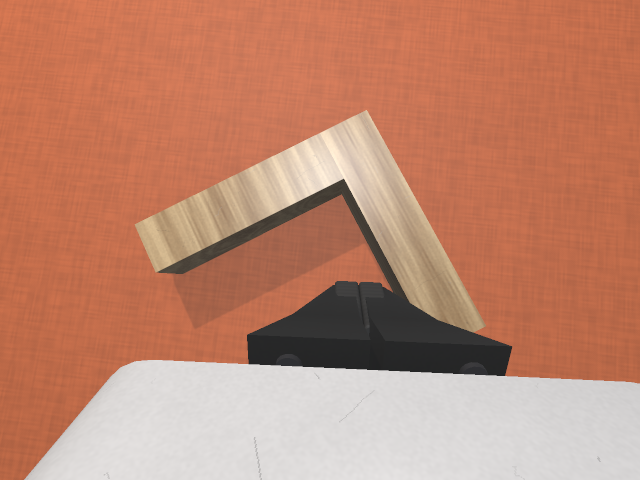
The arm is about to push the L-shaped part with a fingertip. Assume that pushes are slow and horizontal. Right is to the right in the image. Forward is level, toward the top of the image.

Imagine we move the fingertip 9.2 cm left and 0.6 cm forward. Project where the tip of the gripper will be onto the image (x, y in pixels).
(99, 275)

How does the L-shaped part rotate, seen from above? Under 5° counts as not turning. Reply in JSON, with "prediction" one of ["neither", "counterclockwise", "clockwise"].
{"prediction": "neither"}
